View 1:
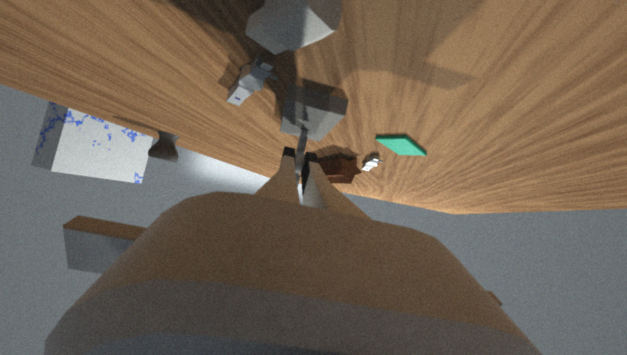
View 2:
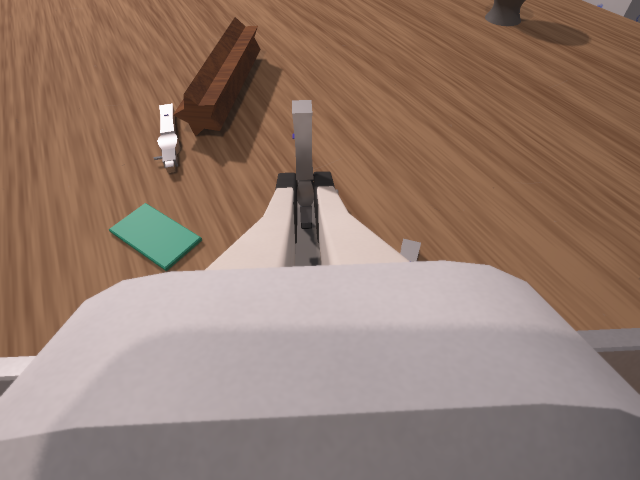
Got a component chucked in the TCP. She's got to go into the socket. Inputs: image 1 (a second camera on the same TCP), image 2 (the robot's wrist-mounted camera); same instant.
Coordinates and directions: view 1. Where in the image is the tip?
(304, 129)
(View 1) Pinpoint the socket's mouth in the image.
(305, 129)
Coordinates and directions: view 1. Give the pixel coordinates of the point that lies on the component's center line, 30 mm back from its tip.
(296, 169)
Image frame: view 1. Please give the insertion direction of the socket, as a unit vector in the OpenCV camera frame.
[0.21, -0.98, 0.06]
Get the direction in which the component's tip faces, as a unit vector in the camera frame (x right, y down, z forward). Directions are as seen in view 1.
[0.21, -0.98, 0.06]
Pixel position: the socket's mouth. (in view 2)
(306, 224)
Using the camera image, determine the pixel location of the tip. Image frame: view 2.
(306, 224)
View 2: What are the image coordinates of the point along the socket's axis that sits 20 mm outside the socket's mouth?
(305, 196)
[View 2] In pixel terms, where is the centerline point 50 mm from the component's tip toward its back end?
(303, 142)
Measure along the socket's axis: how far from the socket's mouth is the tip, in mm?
0.2 mm
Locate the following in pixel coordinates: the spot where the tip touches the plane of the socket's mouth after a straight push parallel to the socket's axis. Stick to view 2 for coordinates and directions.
(306, 224)
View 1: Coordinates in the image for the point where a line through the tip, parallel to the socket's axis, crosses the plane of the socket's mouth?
(305, 129)
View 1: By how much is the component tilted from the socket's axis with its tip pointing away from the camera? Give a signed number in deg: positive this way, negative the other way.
0
